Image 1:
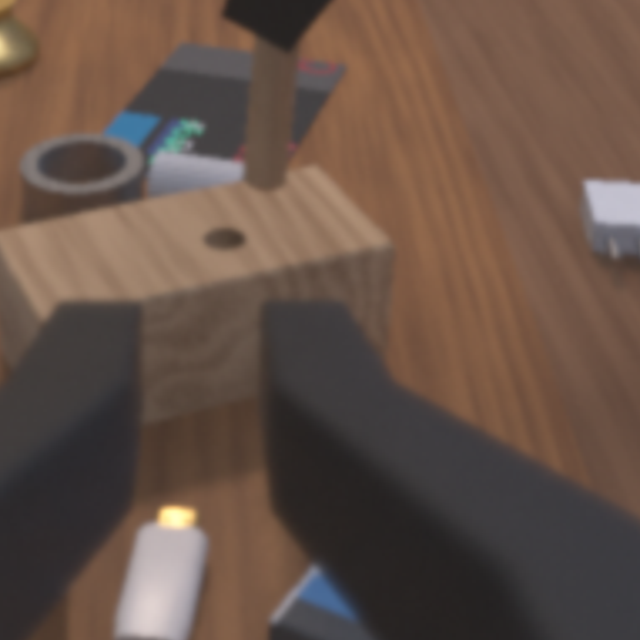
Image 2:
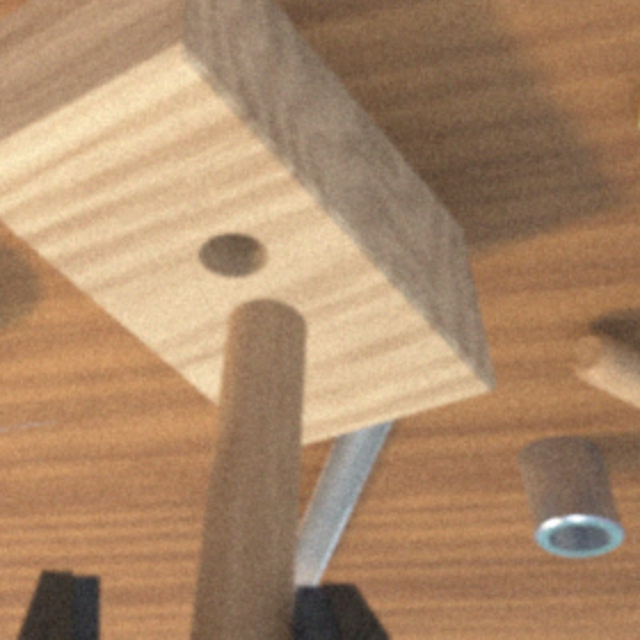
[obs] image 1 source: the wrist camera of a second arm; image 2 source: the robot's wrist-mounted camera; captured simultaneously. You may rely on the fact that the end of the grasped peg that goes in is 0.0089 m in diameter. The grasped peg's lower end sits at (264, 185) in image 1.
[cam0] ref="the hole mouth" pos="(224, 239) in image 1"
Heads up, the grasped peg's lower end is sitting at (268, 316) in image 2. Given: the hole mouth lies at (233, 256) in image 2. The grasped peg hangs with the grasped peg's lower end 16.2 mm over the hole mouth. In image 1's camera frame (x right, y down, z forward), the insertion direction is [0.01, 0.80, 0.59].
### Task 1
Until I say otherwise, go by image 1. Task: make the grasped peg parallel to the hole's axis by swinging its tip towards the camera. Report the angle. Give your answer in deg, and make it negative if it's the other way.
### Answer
-4.6

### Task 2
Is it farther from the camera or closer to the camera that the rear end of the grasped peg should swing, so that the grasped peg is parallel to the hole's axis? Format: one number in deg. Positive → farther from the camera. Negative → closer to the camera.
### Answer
-4.6

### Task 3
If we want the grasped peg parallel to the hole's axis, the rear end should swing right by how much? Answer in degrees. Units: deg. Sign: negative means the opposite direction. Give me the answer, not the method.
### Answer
-4.0

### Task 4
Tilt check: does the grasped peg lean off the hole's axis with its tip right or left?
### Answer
left

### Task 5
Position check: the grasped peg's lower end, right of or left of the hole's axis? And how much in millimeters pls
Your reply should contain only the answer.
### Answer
right, 8 mm

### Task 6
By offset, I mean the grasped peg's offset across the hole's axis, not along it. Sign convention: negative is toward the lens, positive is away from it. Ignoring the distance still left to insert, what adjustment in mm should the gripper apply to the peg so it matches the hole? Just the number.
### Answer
5

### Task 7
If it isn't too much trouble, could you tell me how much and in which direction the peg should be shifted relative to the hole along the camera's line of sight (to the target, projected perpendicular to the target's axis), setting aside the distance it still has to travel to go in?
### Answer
5 mm away from the camera

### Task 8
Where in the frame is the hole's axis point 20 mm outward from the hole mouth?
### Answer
(224, 155)

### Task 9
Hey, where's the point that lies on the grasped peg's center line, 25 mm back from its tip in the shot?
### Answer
(274, 69)

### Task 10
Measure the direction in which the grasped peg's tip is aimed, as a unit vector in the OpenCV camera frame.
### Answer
[-0.07, 0.85, 0.53]

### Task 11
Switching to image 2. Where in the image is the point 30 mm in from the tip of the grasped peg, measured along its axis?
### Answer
(246, 566)

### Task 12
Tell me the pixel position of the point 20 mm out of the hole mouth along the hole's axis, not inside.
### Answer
(233, 387)

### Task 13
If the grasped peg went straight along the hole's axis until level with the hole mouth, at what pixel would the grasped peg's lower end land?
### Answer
(265, 211)

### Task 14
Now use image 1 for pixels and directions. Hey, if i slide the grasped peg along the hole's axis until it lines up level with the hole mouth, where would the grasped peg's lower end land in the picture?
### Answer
(262, 253)

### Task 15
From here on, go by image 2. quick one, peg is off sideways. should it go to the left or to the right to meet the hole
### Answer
to the left

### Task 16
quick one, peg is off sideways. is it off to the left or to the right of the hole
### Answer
to the right
